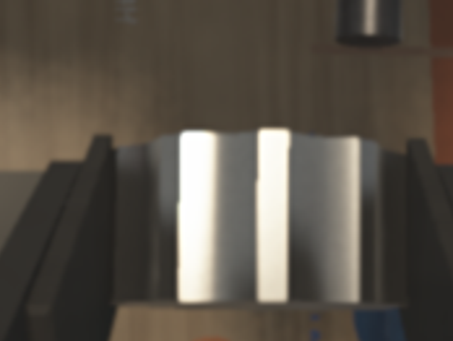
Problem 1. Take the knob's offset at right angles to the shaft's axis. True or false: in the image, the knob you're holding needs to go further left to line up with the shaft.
False
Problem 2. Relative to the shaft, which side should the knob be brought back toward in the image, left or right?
Right
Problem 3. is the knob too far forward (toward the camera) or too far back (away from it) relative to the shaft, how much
too far back, 7.7 mm
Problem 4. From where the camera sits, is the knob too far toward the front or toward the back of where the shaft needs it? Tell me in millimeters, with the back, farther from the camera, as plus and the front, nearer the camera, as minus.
+7.7 mm
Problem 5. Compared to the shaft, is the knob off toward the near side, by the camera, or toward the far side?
Toward the far side, 7.7 mm.
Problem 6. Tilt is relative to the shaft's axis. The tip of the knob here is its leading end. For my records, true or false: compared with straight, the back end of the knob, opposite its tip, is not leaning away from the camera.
True
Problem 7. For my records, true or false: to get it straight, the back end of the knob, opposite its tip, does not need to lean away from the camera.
False
